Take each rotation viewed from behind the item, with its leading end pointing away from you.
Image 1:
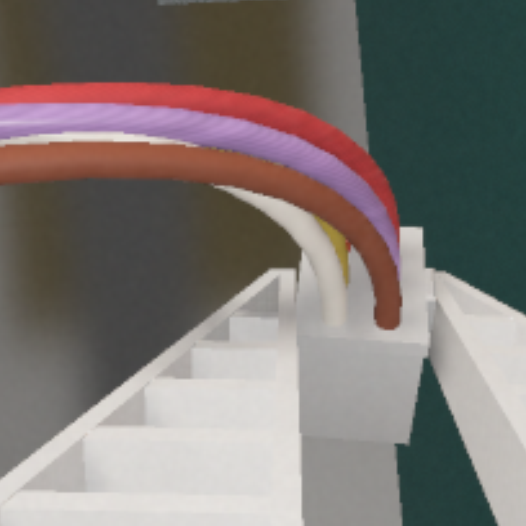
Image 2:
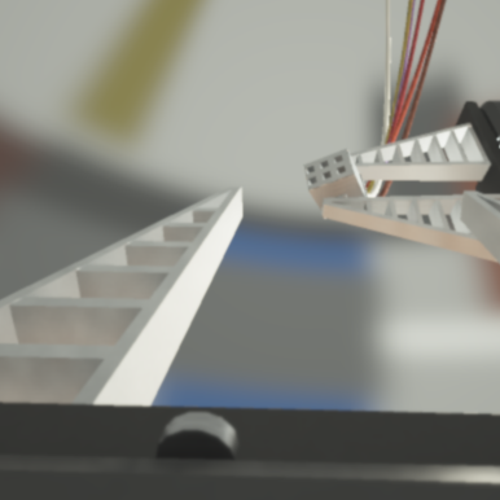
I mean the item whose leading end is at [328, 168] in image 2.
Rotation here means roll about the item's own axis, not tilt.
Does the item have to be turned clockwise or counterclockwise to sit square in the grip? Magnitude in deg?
Counterclockwise, 5°
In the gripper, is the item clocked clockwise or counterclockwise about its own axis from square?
Clockwise
